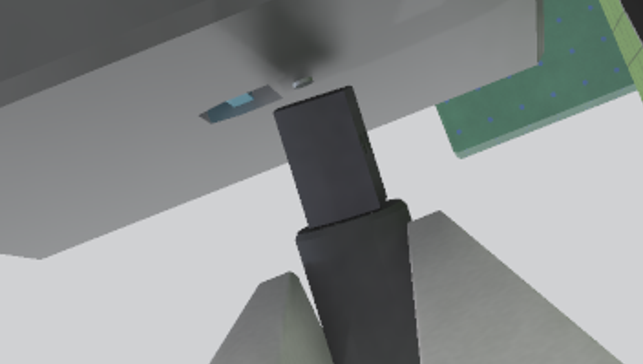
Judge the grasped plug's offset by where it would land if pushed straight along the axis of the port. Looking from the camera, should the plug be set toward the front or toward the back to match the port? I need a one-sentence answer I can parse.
It should be set toward the back.

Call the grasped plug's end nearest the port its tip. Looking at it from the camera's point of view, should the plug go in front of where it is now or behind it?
behind

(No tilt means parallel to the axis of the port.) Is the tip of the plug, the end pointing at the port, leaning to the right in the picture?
Yes

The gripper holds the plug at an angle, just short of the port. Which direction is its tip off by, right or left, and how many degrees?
Right, 2 degrees

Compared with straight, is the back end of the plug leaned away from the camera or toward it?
Away from the camera

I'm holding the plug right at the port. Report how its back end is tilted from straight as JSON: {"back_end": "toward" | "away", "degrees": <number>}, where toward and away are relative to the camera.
{"back_end": "away", "degrees": 13}

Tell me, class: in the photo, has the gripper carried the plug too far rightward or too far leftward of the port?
It has carried it too far rightward.

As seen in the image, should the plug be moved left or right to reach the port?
Left

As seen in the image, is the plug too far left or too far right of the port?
Too far right
